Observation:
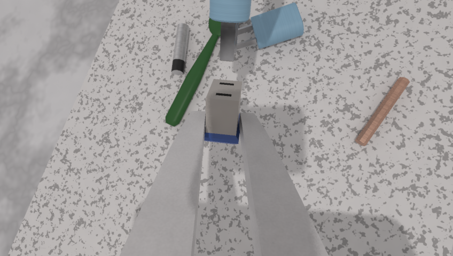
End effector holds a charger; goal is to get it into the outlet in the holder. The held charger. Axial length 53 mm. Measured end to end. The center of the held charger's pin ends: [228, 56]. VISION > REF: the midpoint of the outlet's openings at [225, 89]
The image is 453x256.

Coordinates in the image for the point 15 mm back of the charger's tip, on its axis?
[230, 23]
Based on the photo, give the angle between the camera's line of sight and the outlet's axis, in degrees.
65.9
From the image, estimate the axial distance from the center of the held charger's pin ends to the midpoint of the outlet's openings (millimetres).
13.8
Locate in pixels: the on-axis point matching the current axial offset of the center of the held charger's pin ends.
[226, 60]
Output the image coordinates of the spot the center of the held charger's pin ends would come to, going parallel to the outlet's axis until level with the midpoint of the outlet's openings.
[226, 83]
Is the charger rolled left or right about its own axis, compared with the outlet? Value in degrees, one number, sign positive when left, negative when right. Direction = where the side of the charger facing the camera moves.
0.6
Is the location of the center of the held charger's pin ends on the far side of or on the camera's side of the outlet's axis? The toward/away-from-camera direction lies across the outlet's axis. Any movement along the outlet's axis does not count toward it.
Far side
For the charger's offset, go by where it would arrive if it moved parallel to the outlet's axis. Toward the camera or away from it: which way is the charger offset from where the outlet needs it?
Away
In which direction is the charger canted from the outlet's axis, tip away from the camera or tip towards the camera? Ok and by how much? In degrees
0.0 deg
